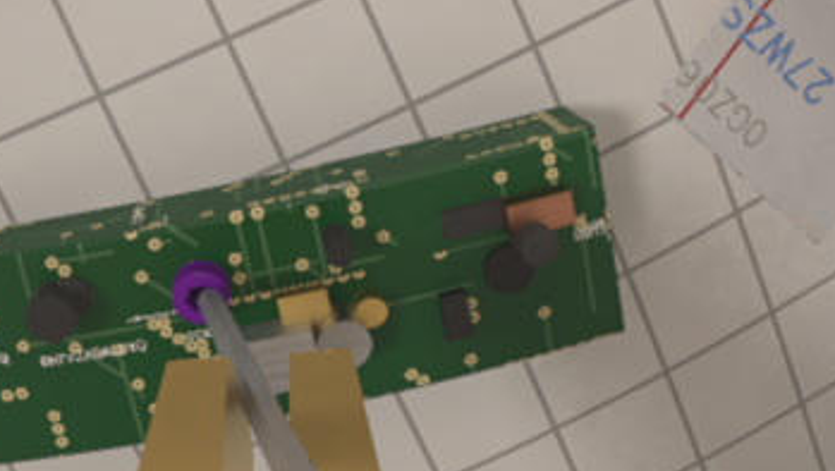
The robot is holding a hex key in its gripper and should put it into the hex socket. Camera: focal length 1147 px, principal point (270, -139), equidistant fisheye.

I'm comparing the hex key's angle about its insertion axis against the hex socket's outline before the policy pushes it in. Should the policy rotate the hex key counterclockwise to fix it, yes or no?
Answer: Yes.

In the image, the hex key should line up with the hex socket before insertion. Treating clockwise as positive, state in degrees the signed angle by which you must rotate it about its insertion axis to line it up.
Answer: -14°

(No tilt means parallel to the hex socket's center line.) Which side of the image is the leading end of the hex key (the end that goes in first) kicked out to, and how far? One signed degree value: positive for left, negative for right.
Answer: 6°

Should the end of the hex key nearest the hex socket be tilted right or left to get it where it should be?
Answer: right

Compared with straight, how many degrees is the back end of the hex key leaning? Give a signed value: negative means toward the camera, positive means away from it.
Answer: -9°

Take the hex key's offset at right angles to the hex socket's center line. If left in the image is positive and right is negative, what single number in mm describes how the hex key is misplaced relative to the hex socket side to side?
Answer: -1.3 mm

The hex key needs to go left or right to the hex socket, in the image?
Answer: Left

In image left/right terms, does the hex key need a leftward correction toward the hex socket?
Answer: Yes
